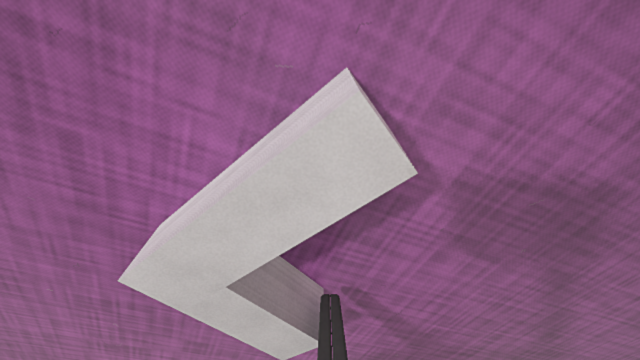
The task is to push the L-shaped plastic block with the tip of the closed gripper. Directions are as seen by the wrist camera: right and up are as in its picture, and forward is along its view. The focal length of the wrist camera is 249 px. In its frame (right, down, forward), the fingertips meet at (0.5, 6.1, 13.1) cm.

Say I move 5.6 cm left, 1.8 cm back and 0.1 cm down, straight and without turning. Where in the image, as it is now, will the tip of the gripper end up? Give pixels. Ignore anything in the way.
(208, 317)

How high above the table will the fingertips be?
2.9 cm

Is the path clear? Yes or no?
No

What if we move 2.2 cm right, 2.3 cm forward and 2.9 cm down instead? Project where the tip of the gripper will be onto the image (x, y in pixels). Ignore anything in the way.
(363, 325)
